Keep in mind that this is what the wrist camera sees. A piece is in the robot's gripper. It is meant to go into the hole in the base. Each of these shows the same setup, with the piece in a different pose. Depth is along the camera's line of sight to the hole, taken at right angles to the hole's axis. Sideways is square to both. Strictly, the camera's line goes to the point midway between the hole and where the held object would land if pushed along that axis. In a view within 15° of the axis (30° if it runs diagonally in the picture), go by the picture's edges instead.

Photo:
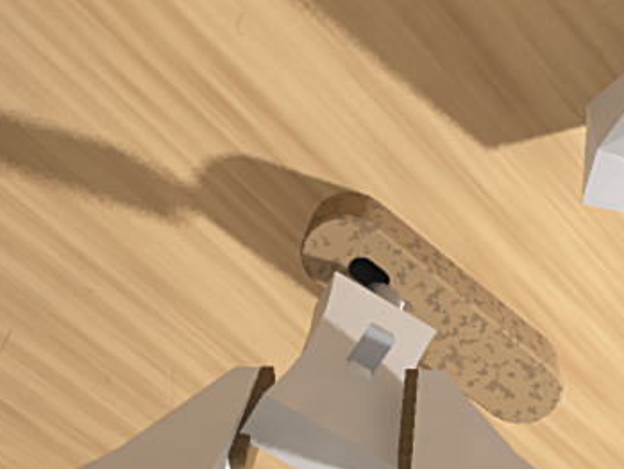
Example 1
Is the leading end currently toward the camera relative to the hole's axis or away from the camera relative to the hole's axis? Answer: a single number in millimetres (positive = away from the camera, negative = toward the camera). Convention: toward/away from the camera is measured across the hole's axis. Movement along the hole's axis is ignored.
3
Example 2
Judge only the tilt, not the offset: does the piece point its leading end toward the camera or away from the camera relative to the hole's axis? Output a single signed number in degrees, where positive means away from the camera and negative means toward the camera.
3
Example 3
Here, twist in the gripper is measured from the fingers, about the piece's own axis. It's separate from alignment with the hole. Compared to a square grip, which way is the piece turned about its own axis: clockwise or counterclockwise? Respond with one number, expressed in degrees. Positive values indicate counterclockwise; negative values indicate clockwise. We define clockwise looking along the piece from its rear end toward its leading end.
-30
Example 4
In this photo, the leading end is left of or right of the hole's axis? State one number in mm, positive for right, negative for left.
4
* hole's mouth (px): (368, 274)

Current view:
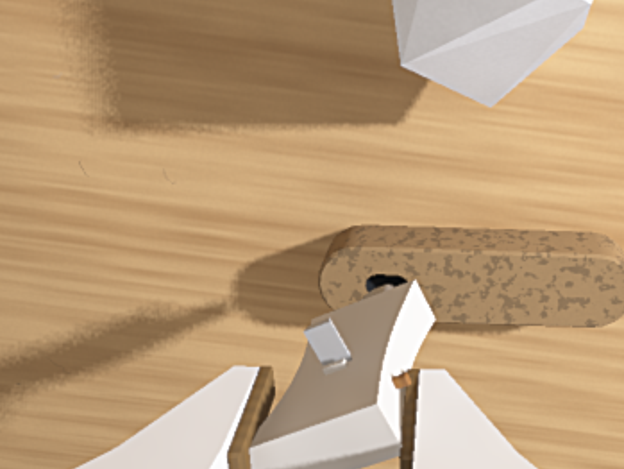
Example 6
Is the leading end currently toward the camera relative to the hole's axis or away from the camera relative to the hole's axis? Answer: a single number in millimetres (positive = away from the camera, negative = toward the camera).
-3
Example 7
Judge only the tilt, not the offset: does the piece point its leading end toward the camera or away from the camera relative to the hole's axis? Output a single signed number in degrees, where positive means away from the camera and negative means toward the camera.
3
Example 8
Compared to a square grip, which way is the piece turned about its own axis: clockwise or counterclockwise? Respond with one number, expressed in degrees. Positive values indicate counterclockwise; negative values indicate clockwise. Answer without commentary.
26
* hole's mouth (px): (386, 285)

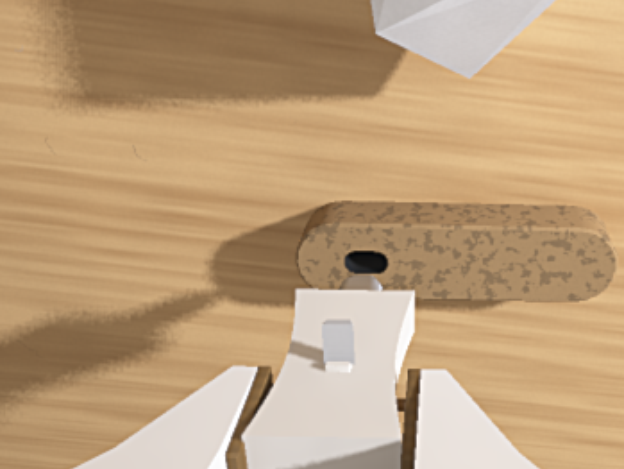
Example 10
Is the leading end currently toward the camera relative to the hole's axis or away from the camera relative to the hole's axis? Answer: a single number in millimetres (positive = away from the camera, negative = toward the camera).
0
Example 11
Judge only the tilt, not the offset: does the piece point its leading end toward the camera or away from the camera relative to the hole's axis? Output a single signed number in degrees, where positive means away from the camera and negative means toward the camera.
0
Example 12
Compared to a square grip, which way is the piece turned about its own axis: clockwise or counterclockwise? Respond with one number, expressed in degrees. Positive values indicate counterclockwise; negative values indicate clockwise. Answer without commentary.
0
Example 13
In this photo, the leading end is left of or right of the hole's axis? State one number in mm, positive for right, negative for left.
0
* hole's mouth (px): (366, 262)

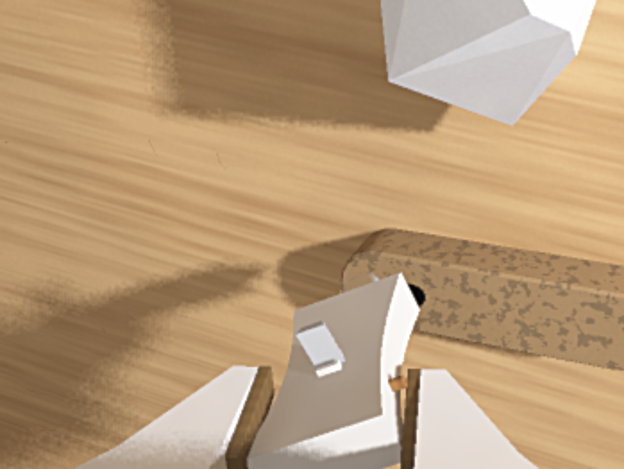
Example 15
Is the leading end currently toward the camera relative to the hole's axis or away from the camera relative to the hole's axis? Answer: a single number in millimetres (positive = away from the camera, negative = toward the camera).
-2
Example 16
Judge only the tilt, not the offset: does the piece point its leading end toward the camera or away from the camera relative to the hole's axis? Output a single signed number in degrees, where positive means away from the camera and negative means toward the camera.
9
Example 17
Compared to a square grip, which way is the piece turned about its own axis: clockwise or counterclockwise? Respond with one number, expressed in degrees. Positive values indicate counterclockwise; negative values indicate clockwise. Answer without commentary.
24
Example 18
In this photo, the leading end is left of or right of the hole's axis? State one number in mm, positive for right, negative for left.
-9
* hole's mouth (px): (404, 294)

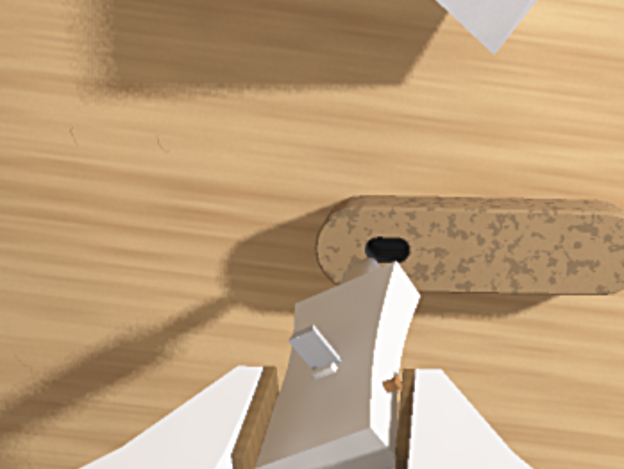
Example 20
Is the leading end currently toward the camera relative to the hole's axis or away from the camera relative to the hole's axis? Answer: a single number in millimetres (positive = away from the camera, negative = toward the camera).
3
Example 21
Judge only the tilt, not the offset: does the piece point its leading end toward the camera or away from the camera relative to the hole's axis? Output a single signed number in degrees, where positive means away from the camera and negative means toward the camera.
-18
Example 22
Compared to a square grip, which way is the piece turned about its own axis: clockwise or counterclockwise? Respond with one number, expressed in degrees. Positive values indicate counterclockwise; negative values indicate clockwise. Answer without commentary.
29
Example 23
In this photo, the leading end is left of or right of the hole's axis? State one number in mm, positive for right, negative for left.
-4
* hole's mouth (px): (387, 250)
